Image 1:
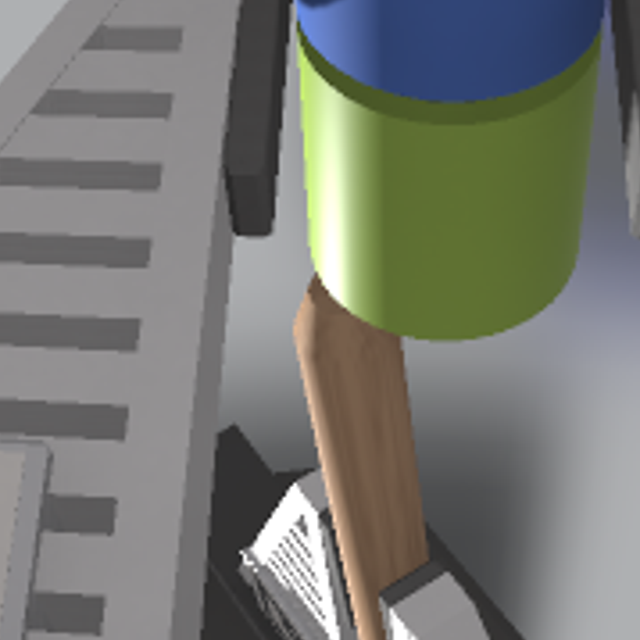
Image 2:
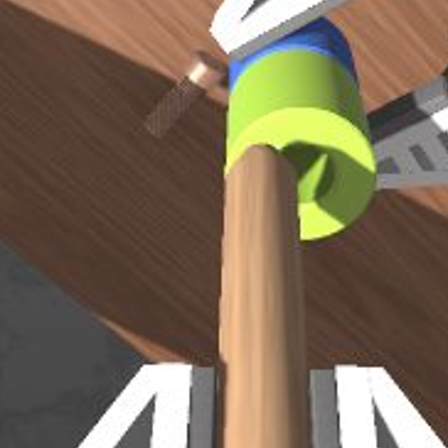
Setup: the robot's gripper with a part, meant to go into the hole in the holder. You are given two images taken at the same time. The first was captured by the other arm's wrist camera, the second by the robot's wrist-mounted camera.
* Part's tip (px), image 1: [340, 288]
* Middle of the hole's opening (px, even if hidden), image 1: [444, 239]
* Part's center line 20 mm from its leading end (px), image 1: [362, 425]
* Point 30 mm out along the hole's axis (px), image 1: [438, 464]
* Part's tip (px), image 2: [261, 160]
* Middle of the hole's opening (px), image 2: [301, 177]
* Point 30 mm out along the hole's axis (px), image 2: [311, 305]
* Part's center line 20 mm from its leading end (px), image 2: [262, 255]
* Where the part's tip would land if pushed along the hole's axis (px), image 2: [261, 136]
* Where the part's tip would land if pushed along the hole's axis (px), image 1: [337, 227]
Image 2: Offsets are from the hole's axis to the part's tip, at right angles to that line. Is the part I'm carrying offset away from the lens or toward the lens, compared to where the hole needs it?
It's offset toward the lens.
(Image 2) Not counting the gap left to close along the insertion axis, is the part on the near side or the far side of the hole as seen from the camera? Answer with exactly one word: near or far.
near
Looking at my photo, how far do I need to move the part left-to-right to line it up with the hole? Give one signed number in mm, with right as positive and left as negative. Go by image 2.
+5 mm
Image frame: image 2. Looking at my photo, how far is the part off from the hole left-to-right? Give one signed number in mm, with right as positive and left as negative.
-5 mm
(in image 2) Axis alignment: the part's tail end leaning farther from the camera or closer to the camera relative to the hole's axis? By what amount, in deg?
4.6° farther
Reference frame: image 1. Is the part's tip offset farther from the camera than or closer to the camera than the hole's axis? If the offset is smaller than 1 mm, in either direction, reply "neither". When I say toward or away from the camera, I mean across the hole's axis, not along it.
Farther
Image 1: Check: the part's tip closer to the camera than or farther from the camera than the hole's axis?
Farther
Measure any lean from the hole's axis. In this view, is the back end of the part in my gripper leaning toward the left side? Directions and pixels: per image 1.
No
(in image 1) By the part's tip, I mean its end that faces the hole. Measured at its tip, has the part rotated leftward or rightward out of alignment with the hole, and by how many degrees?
Leftward, 3.8°
